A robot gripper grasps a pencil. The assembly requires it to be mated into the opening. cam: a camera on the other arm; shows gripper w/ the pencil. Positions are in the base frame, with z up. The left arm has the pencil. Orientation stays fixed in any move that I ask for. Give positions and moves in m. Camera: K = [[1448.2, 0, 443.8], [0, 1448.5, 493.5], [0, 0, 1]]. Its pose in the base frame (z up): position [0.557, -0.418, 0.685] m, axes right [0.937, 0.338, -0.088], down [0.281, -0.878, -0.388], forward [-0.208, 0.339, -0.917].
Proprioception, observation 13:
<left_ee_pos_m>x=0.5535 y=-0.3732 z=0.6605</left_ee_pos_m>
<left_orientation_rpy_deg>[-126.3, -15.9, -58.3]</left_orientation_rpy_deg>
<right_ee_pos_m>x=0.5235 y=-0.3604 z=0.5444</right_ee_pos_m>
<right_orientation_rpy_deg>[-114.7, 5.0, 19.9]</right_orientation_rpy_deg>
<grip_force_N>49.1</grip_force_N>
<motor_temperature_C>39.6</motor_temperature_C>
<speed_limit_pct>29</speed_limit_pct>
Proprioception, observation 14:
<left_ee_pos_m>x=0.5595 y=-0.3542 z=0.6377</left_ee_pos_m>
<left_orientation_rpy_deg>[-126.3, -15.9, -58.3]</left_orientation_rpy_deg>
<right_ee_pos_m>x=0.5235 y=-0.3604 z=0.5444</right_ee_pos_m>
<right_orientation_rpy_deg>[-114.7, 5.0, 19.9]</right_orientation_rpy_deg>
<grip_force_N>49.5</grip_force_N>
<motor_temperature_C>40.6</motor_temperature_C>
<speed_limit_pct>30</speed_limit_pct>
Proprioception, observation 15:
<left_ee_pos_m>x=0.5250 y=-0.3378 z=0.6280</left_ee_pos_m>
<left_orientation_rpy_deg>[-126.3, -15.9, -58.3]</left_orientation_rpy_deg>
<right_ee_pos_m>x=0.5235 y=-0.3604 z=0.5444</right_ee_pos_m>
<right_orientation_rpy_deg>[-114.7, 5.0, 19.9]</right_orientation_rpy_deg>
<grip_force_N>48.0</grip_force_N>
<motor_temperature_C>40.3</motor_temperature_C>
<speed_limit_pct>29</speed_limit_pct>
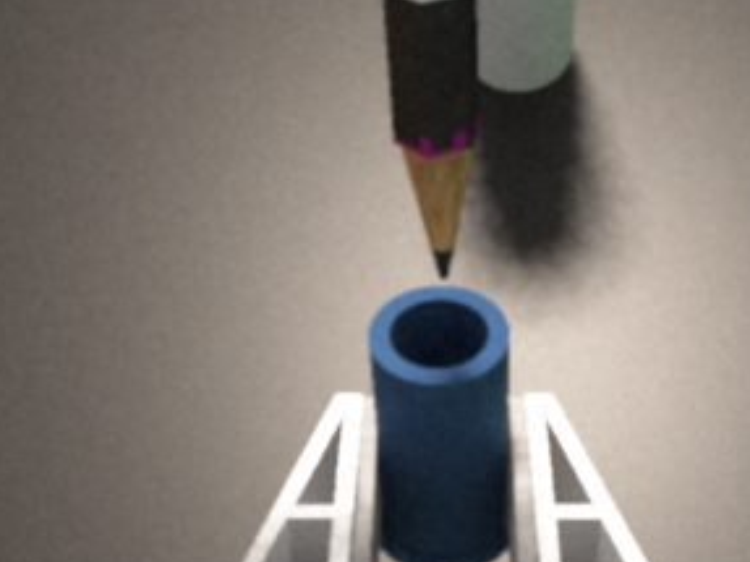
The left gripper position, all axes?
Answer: x=0.5250 y=-0.3378 z=0.6280
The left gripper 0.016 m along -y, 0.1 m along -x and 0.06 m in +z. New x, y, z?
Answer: x=0.4250 y=-0.3538 z=0.6880
